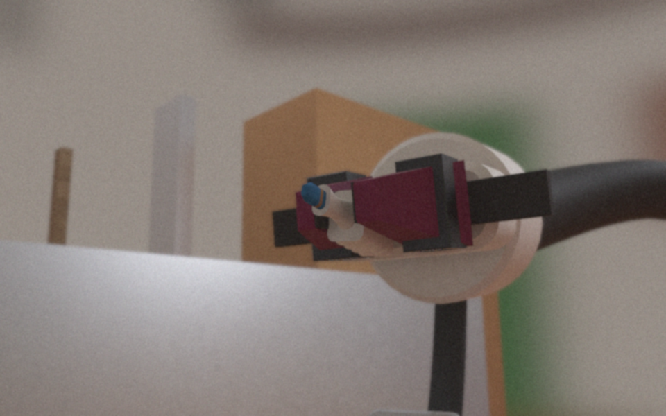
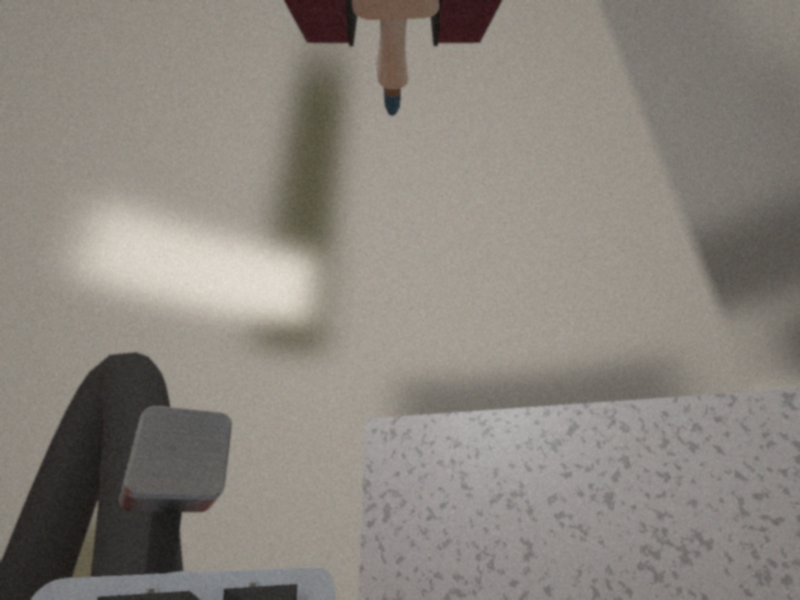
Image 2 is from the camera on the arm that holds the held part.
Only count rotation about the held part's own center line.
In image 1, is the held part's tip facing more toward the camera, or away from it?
toward
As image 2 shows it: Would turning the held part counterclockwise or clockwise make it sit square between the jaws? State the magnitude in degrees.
4.5 degrees clockwise
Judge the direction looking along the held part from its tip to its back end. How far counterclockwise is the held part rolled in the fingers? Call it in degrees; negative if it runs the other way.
-4.5
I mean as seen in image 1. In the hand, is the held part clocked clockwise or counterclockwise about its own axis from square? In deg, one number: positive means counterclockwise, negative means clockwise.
-4.5
